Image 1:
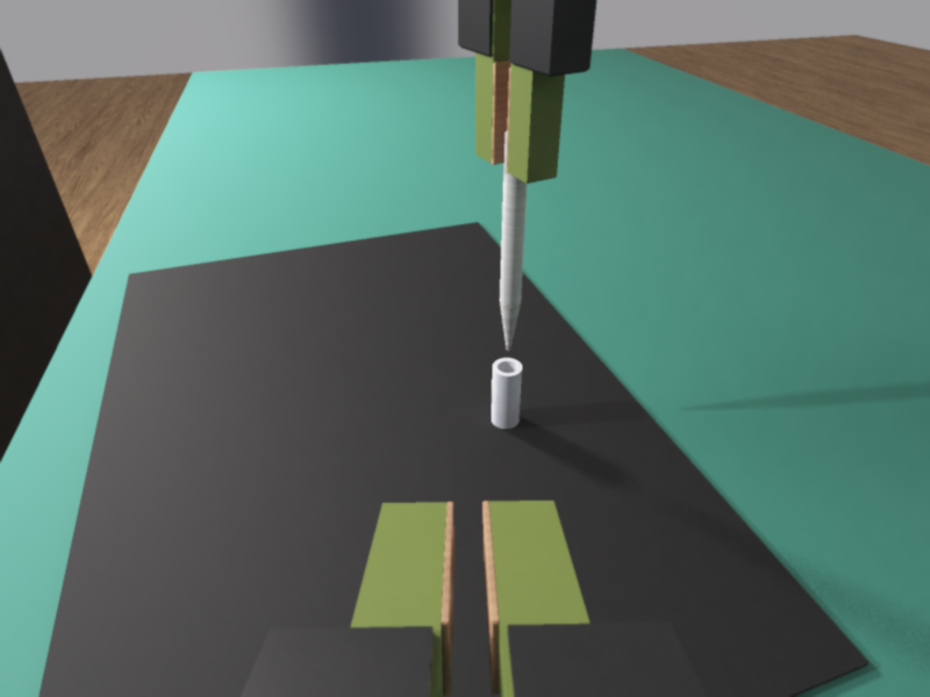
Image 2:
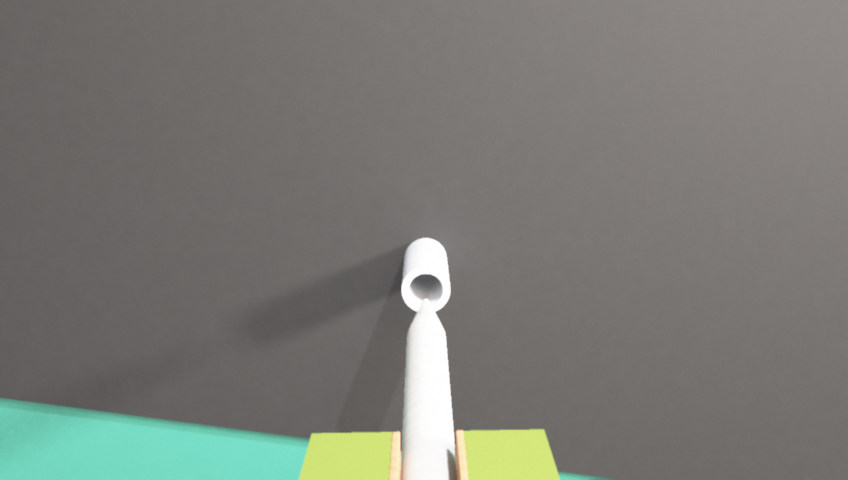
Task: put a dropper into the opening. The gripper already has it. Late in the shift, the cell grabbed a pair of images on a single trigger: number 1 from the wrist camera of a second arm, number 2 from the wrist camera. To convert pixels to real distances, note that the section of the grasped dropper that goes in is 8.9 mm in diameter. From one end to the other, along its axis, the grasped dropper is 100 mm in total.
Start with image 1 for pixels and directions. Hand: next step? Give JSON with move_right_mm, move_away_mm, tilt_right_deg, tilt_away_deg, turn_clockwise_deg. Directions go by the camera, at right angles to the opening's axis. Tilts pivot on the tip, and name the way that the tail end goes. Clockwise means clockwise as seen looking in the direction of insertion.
{"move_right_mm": -0.1, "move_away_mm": 0.1, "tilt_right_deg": 0, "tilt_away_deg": 0, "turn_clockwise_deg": 0}
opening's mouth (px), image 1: (507, 366)
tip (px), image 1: (508, 349)
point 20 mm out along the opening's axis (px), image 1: (508, 331)
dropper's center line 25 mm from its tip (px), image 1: (510, 303)
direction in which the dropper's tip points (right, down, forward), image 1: [0.01, 0.82, 0.58]
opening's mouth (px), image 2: (426, 290)
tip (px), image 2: (425, 301)
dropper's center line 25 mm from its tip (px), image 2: (426, 335)
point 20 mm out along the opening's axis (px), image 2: (426, 313)
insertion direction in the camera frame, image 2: [0.00, -0.24, 0.97]
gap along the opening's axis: 10.3 mm
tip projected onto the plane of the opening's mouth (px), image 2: (425, 290)
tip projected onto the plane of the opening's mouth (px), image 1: (507, 367)
